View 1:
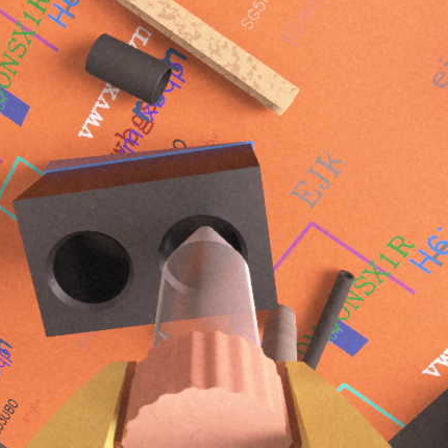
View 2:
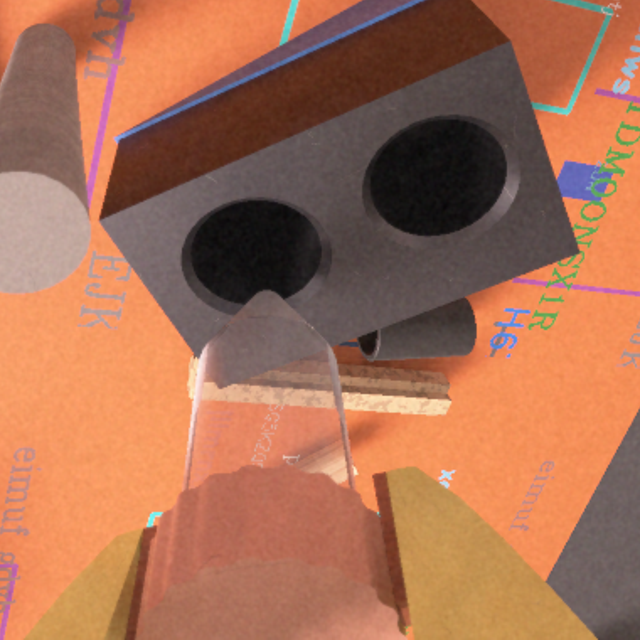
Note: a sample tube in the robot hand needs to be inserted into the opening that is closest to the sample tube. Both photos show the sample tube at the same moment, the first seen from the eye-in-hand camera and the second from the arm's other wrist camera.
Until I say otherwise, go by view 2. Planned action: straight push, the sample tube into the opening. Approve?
Not yet. Swing the sample tube's back end 2.3 deg right and 8.1 deg farther from the camera, pivoting on its tip. Move the sample tube 1.5 mm left and 9.9 mm closer to the camera. Then guide it straight in.
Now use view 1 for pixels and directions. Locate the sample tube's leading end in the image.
(205, 234)
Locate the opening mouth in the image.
(202, 256)
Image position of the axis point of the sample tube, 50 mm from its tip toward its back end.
(206, 345)
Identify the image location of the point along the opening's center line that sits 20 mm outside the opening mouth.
(202, 286)
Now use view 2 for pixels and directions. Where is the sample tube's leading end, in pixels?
(266, 303)
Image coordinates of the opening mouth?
(256, 260)
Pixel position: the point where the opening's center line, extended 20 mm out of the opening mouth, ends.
(261, 326)
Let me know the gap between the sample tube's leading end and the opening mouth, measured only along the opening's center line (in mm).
2.6 mm
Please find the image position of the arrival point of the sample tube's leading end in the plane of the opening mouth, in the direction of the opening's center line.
(266, 295)
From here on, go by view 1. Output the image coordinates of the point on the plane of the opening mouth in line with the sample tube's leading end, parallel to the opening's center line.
(205, 231)
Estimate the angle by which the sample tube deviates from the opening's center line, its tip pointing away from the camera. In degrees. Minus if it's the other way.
-8.4
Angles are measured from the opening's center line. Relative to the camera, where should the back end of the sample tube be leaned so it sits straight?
Toward the camera
